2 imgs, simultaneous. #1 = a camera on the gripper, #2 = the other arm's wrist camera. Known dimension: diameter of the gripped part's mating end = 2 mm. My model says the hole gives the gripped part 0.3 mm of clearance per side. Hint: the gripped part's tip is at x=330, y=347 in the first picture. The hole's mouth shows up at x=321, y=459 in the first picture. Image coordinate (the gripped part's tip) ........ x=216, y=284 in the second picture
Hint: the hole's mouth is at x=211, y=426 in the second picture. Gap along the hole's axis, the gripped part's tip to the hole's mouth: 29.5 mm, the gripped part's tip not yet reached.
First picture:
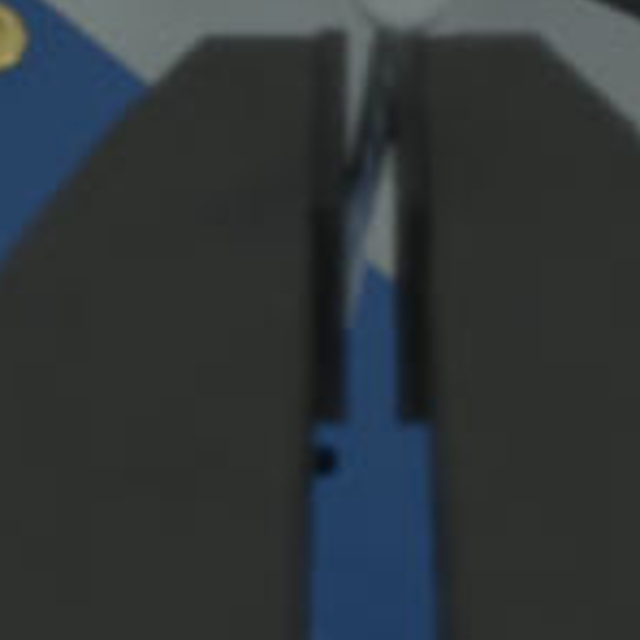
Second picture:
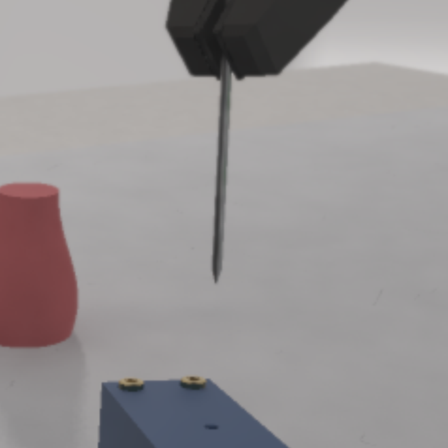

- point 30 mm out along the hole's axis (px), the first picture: x=314, y=364
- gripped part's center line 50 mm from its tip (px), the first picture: x=373, y=132
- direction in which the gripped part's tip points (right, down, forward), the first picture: [-0.02, 0.30, 0.95]
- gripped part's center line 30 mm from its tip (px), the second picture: x=223, y=123
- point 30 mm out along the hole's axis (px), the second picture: x=225, y=281
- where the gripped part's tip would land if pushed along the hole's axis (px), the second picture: x=203, y=427
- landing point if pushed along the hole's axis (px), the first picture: x=336, y=443

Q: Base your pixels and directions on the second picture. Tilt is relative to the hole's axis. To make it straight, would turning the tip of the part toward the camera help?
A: No

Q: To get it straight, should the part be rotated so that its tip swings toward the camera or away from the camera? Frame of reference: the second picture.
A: Away from the camera

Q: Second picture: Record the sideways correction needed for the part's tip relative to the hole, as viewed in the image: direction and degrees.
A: Left, 2°

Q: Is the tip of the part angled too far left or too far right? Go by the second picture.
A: Too far right

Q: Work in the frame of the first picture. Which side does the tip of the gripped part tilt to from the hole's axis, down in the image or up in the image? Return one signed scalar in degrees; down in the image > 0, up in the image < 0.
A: -1

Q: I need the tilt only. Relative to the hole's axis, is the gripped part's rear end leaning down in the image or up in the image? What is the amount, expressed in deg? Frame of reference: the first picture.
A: down, 1°
